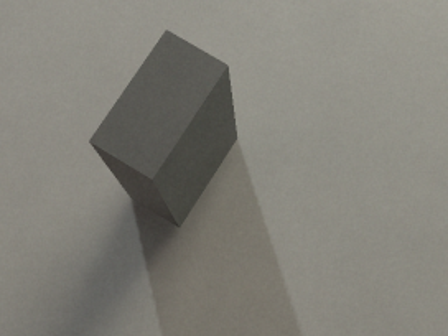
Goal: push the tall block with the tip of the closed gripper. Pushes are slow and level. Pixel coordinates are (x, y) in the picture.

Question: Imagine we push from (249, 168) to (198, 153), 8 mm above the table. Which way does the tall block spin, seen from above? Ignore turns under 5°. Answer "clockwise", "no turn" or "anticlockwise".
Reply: anticlockwise

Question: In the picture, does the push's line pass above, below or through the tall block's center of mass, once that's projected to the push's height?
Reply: Above it

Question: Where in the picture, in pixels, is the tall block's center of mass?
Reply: (173, 139)
